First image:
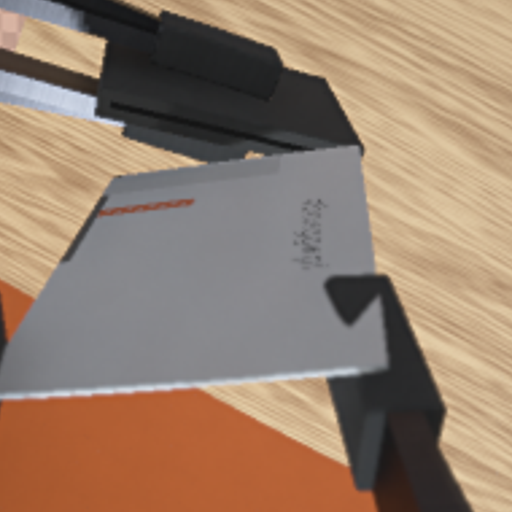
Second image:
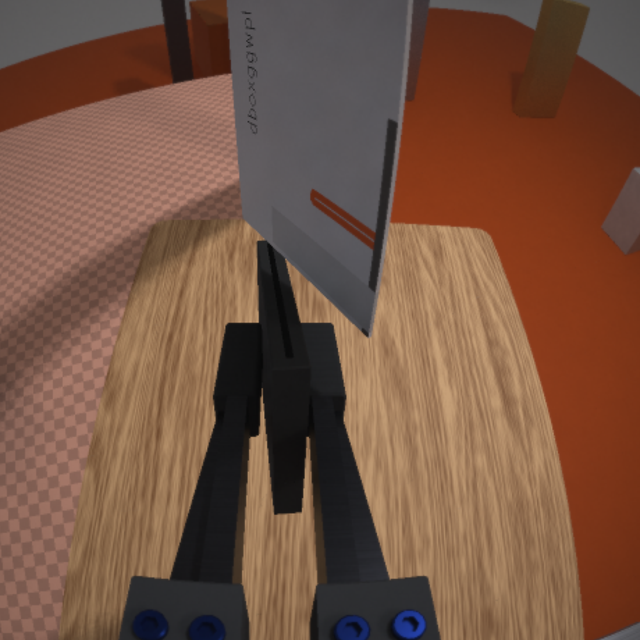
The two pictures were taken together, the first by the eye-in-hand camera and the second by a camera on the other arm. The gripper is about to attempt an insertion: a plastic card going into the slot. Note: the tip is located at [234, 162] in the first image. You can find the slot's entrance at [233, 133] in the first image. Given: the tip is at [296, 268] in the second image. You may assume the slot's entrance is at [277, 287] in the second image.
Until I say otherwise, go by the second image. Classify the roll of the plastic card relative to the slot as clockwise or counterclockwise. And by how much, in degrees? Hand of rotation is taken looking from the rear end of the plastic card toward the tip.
26° counterclockwise
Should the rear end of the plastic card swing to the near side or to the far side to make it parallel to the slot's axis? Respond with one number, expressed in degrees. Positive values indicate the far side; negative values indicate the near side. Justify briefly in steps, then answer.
If it were straight, the plastic card would be seen about 64° from end-on
It's seen about 52° from end-on
Its rear end leans 64 - 52 = 12° to the near side, so its tip points to the far side
=> 12
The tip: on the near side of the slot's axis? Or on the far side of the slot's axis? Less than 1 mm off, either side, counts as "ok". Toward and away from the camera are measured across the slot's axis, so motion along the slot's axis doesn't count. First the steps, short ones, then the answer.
The second image: tip at [296, 268], slot at [277, 287]
The first image: tip at [234, 162], slot at [233, 133]
Let g be the gap along the axis, d the offset away from the second image's camera, and s the offset to the right in the second image
s ≈ 4.6 mm
In the second image it looks 4.7 mm out along the axis: 0.88 g + 0.48 d - 0.01 s = 4.7
In the first image it looks -1.2 mm across the axis (right is positive): 0.82 d - 0.57 s = -1.2
Solving: g = 4.4 mm, d = 1.7 mm
=> Far side
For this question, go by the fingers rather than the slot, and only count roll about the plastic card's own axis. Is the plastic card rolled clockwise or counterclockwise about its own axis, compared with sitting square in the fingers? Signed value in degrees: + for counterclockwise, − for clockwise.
10
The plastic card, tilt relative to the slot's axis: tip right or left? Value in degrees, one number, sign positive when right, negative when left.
1
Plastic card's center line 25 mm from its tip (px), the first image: [222, 205]
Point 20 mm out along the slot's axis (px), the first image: [242, 172]
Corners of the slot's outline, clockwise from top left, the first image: [114, 102], [347, 157], [344, 163], [113, 108]
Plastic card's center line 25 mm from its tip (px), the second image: [296, 172]
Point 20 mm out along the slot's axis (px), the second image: [277, 208]
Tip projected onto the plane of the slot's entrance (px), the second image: [296, 284]
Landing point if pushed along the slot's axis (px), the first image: [232, 153]
